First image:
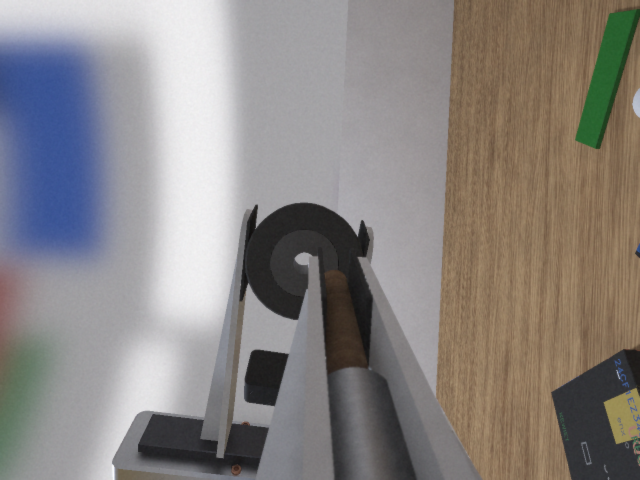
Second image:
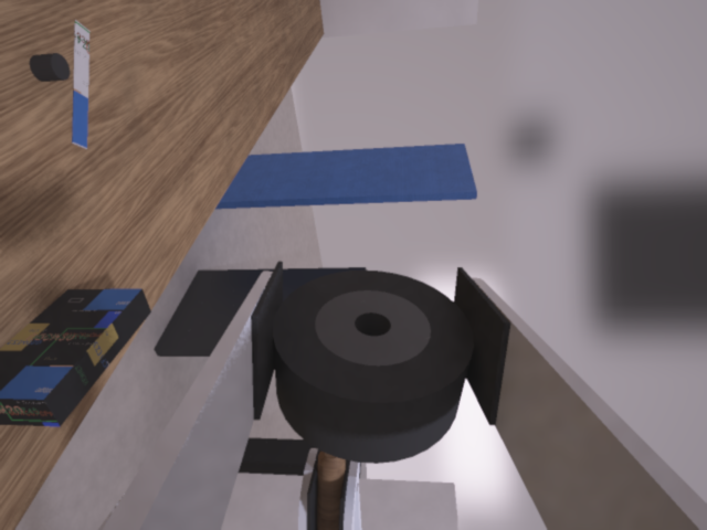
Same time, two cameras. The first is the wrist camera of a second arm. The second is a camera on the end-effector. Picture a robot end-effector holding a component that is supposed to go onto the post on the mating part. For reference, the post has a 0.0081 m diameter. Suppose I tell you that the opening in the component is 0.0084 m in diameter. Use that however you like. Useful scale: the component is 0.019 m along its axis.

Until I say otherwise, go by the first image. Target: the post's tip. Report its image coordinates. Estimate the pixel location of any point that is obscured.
(333, 280)

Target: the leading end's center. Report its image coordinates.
(304, 263)

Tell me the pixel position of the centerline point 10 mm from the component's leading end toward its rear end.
(304, 259)

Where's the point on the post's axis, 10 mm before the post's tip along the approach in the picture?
(331, 269)

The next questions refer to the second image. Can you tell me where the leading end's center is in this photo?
(367, 383)

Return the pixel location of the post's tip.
(331, 452)

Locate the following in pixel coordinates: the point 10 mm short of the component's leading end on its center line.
(370, 354)

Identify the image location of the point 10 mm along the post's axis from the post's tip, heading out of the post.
(332, 426)

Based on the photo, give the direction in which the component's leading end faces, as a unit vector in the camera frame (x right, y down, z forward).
[-0.04, 0.85, 0.52]

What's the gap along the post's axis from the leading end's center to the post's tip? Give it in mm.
30.1 mm

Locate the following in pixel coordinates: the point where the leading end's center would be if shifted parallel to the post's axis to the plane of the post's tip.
(361, 471)

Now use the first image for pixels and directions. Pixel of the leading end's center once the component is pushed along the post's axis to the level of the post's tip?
(303, 294)

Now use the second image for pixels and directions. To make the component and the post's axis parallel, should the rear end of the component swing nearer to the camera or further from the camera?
further

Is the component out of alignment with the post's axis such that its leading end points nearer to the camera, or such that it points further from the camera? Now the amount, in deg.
9° further

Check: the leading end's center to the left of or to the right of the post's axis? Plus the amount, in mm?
8.7 mm right

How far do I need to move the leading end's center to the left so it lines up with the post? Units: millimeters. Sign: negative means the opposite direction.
8.7

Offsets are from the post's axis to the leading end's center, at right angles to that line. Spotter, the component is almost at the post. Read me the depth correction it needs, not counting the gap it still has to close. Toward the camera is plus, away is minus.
-5.8 mm

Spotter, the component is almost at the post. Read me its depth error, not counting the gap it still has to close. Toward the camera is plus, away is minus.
+5.8 mm

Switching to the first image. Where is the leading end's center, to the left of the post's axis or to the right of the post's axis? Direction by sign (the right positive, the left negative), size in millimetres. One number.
-9.5

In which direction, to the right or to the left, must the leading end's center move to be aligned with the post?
right
